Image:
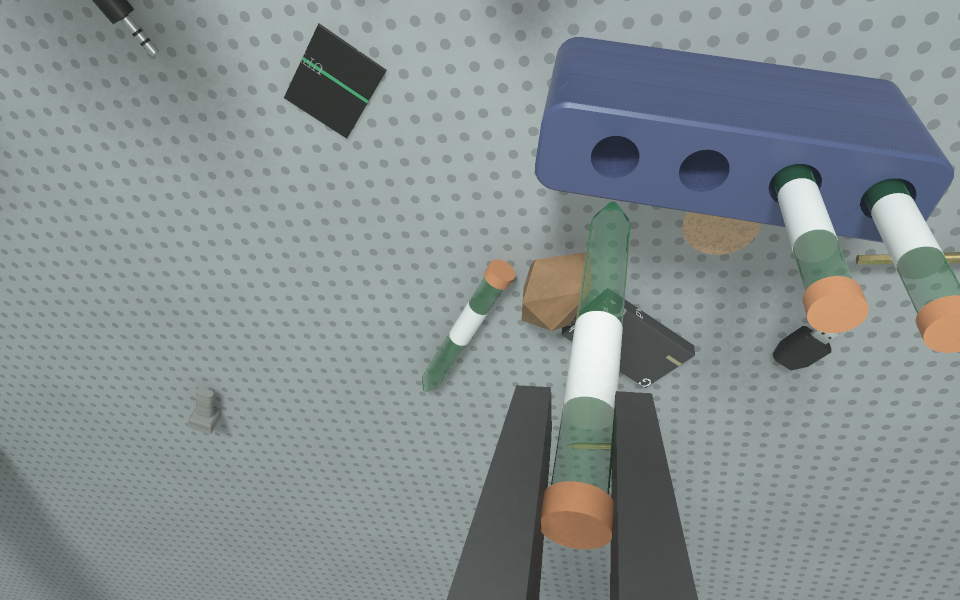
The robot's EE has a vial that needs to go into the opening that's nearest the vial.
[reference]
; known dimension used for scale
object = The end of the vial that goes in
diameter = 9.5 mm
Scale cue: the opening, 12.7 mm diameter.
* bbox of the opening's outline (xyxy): [590, 135, 639, 178]
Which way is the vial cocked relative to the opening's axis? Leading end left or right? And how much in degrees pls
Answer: right, 2°
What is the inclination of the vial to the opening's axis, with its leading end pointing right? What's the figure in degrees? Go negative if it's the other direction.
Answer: +2
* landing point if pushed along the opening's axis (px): (614, 170)
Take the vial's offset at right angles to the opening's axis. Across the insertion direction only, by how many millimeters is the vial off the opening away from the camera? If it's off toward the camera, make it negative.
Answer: +4 mm
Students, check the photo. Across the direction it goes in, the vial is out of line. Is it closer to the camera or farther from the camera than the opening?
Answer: Farther
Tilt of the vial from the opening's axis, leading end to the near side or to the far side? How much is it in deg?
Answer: near side, 1°
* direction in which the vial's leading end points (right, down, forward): [0.21, -0.67, 0.71]
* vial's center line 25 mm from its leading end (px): (605, 269)
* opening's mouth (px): (614, 157)
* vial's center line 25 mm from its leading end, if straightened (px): (610, 267)
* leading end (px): (612, 205)
